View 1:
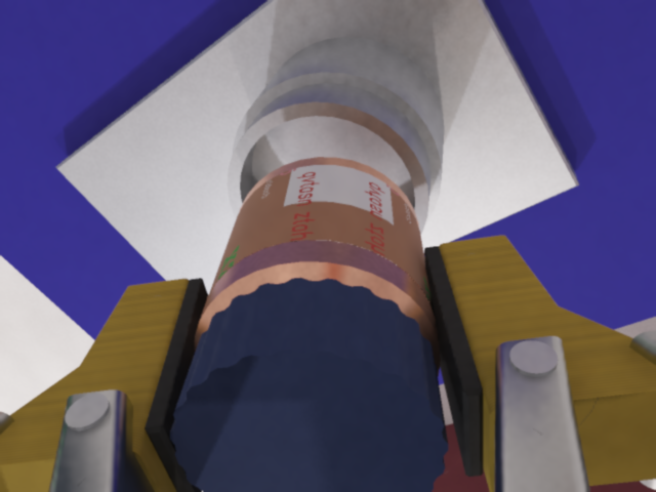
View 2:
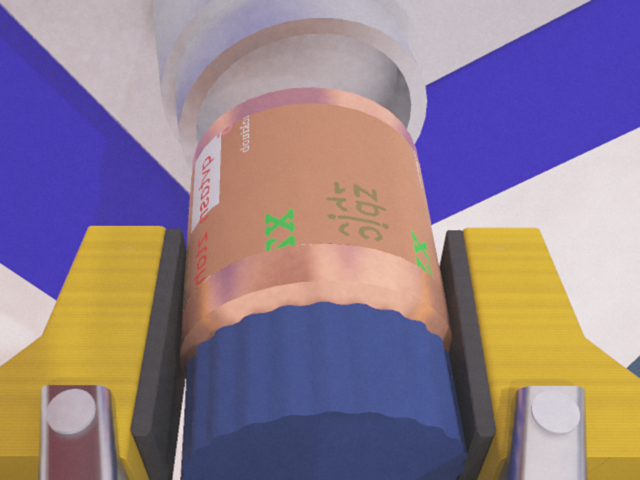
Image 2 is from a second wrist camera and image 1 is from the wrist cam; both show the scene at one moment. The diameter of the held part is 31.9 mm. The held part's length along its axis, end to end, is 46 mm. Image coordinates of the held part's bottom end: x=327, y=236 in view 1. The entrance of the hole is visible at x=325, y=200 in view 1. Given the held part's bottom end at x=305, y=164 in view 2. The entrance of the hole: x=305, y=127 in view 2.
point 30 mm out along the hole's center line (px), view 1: x=288, y=303
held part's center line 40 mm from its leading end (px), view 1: x=312, y=411
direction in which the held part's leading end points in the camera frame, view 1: [0.05, -0.54, 0.84]
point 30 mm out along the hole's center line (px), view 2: x=349, y=278
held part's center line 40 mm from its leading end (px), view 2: x=321, y=423
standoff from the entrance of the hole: 10 mm
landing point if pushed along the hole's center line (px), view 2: x=292, y=120
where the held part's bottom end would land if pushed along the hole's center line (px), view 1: x=337, y=207

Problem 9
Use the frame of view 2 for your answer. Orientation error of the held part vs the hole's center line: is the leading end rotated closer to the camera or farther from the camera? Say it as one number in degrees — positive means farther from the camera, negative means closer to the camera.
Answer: 0

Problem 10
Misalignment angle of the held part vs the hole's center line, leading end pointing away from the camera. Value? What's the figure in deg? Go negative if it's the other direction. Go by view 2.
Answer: 0

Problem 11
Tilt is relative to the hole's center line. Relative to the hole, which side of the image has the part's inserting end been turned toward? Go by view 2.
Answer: Right

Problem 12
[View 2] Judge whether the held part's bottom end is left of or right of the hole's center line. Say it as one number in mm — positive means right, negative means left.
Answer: -2

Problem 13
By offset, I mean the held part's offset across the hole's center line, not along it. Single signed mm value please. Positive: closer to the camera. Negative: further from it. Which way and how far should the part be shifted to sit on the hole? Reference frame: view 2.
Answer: -2

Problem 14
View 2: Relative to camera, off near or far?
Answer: Near
